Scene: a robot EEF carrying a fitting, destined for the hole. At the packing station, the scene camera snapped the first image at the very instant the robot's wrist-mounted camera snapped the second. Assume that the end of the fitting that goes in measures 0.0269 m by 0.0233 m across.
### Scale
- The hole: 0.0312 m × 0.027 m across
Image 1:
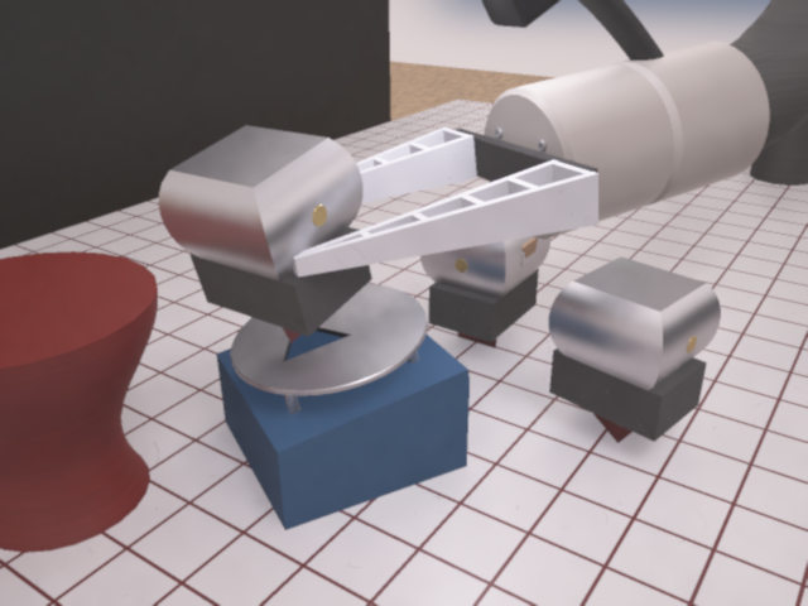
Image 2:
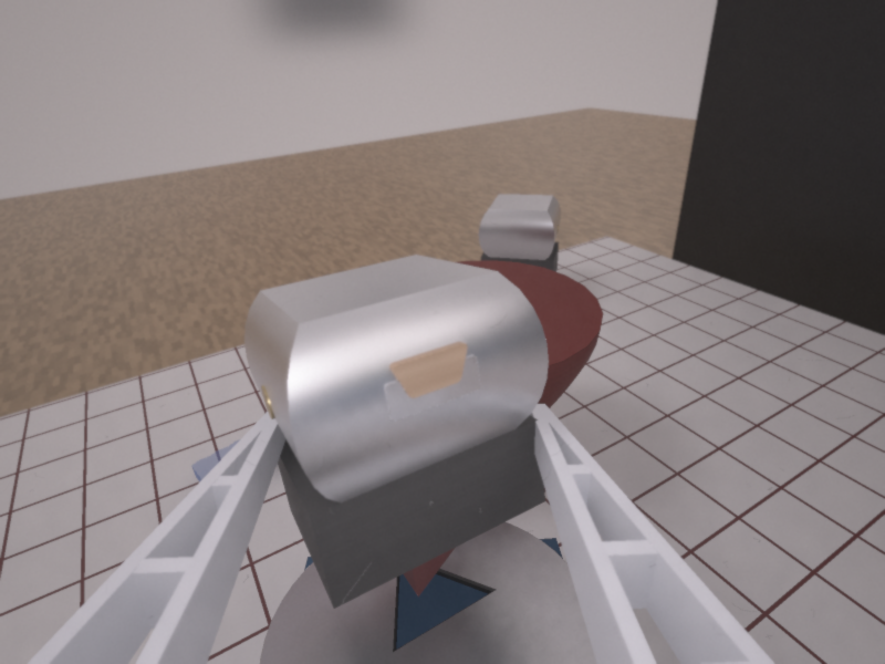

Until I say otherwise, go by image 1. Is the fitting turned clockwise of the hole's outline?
No.

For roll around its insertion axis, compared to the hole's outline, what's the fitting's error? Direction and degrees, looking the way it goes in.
Counterclockwise 27°

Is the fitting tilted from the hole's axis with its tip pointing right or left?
right

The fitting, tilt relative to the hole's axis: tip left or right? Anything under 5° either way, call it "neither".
neither

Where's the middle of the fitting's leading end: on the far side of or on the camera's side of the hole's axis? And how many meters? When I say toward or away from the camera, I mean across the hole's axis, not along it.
camera's side, 0.0022 m

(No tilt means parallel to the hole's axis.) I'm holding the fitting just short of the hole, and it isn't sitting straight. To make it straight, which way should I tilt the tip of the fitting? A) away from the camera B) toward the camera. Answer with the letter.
B

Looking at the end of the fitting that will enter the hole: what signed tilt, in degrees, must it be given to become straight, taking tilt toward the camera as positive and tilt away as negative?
5°
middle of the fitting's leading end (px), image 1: x=298, y=321
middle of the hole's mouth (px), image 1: x=309, y=338
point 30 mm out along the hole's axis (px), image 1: x=295, y=280
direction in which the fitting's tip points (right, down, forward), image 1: [0.15, 0.80, 0.58]
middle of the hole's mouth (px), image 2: x=429, y=594
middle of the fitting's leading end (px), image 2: x=422, y=555
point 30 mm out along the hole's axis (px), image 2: x=421, y=510
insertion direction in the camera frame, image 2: [0.06, 0.93, 0.37]
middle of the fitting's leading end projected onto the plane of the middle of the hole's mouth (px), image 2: x=424, y=584
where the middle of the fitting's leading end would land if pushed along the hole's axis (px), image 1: x=303, y=342

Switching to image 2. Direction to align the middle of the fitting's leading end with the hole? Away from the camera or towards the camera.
towards
